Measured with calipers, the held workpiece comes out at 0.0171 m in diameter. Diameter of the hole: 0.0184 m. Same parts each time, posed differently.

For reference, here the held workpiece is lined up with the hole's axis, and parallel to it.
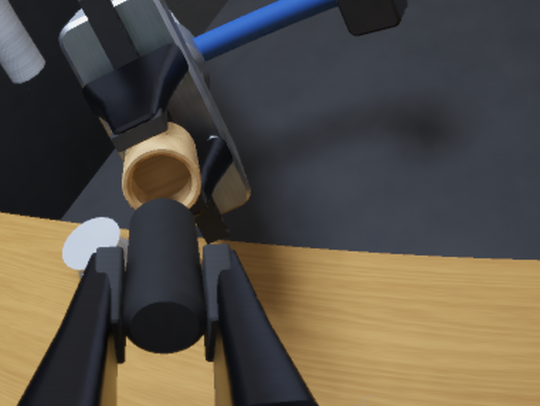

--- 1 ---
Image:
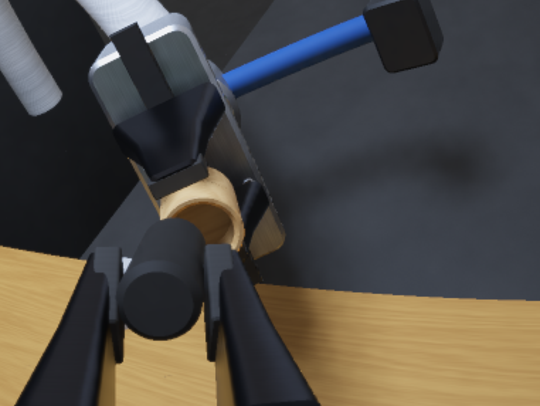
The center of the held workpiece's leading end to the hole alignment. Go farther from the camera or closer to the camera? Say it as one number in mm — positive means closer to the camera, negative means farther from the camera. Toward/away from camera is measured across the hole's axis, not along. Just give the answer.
-2.1
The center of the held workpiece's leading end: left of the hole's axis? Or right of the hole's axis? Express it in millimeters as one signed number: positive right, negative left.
-7.9

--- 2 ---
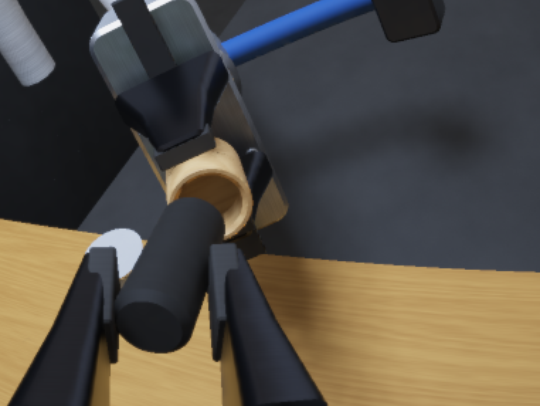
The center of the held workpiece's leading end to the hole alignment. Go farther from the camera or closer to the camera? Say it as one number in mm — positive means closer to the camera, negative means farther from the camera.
-1.6
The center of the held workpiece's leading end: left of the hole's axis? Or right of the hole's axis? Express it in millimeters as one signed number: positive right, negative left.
-5.0

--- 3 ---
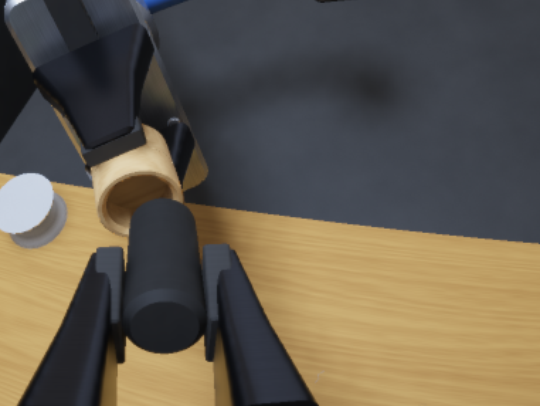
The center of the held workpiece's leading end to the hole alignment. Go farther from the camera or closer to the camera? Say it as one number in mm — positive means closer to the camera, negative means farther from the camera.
2.0
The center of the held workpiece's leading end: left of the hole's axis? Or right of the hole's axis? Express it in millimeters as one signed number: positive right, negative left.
4.4

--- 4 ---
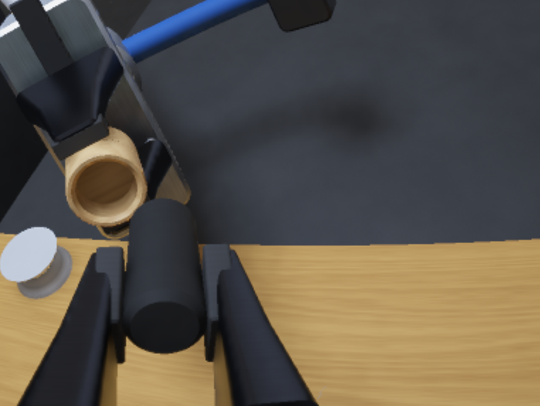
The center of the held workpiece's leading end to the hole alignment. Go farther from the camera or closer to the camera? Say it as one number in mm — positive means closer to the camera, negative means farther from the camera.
2.8
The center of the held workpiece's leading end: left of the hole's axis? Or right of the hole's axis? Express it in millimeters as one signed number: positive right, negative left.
12.7
